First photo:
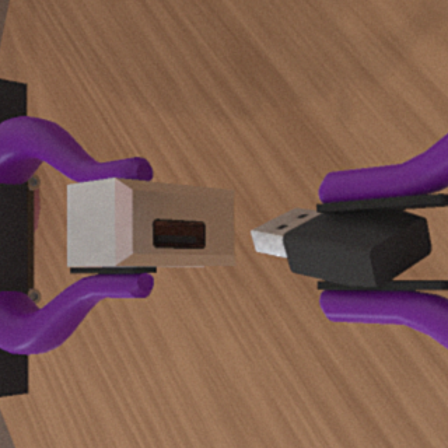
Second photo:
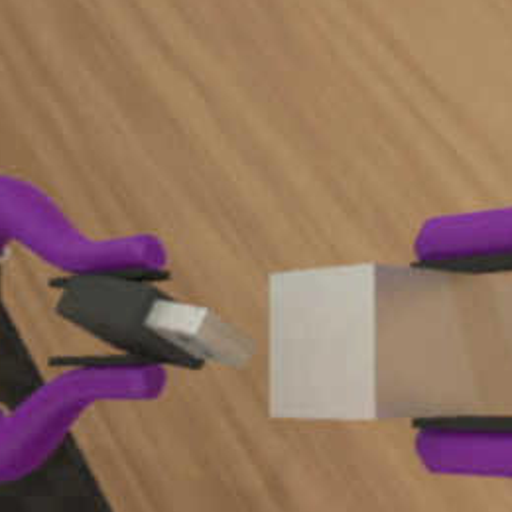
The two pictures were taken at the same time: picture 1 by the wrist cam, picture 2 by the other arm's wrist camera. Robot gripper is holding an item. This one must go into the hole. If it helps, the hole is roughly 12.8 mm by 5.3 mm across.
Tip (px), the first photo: [276, 229]
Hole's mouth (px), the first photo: [179, 234]
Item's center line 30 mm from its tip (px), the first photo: [389, 249]
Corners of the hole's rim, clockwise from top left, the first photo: [154, 220], [203, 223], [204, 247], [154, 246]
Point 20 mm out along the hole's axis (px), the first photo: [241, 230]
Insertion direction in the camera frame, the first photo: [-0.79, 0.01, 0.61]
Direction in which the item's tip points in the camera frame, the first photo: [-0.74, -0.14, 0.66]
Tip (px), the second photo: [226, 338]
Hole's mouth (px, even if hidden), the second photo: [339, 331]
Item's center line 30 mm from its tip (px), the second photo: [108, 315]
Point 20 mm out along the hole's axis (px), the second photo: [246, 336]
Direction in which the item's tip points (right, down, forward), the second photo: [0.82, 0.14, -0.56]
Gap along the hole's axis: 27.6 mm
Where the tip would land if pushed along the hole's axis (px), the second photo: [351, 333]
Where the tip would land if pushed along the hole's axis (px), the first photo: [188, 234]

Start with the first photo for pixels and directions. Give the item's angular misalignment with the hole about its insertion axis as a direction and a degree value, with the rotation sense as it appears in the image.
anticlockwise 25 deg

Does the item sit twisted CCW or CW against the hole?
It sits twisted 25° CCW.

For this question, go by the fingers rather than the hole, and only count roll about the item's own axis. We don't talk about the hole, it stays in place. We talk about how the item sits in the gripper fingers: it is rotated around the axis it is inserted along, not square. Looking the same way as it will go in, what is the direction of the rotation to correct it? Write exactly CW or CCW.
CW

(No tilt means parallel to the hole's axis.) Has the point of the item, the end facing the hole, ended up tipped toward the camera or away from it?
Away from it

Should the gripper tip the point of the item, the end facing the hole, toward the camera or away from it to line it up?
Toward the camera

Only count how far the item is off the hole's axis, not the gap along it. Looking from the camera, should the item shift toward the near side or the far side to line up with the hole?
Near side
